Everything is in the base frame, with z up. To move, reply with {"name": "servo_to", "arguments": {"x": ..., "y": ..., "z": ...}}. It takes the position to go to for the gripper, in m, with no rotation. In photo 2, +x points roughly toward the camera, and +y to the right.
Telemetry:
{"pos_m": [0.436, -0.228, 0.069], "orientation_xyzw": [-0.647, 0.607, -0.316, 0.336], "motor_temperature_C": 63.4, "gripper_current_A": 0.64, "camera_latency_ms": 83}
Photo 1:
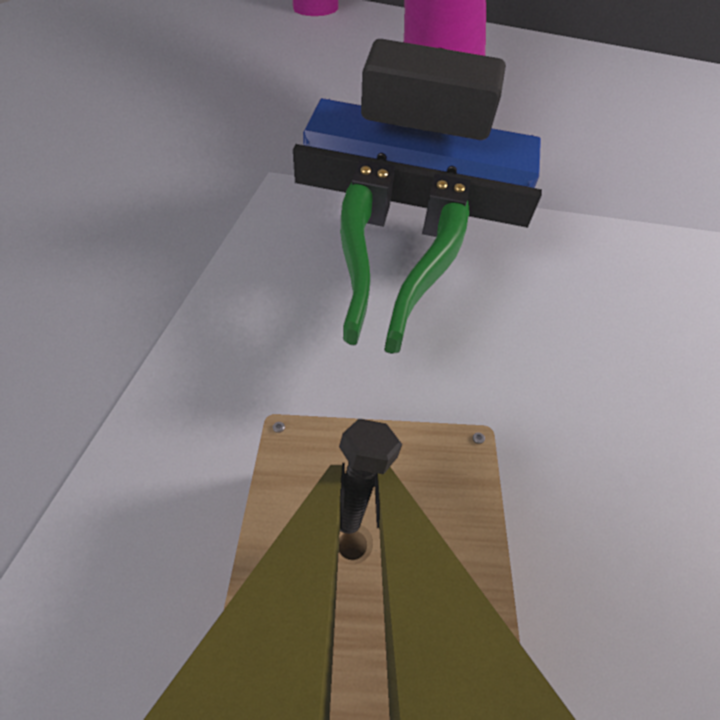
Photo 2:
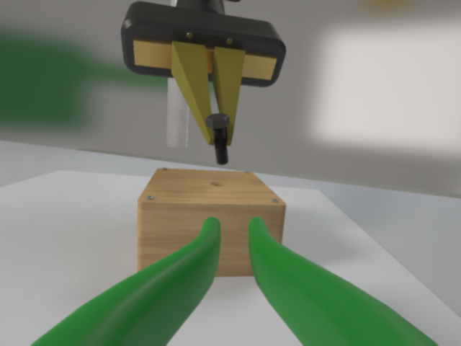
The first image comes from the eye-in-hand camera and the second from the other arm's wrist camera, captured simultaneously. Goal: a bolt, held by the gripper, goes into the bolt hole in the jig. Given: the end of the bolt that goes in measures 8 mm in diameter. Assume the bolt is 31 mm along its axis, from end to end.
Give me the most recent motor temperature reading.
63.4 C
